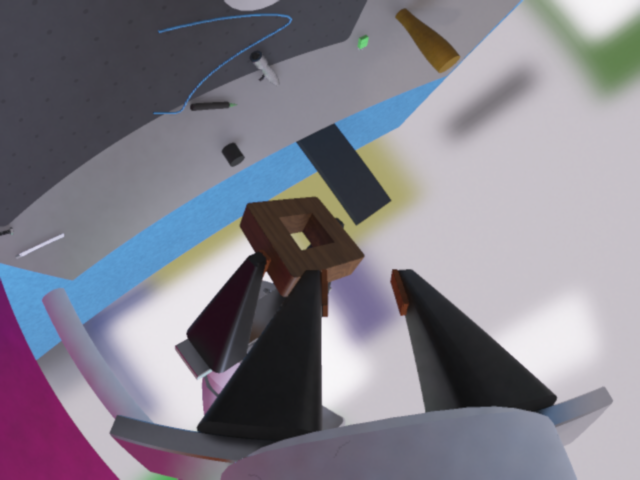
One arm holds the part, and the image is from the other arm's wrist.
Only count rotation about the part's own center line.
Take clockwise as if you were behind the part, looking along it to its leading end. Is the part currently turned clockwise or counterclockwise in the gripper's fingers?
counterclockwise

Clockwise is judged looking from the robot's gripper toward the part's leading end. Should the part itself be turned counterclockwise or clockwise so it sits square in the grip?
clockwise

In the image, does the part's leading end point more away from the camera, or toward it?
toward
